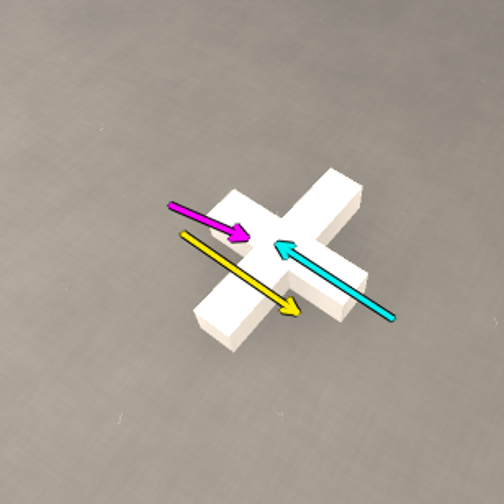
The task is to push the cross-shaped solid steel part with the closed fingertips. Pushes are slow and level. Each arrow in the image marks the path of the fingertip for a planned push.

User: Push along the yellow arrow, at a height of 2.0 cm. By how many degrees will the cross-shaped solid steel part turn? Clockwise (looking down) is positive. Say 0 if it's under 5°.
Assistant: -42

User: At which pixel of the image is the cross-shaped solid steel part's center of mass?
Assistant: [285, 253]
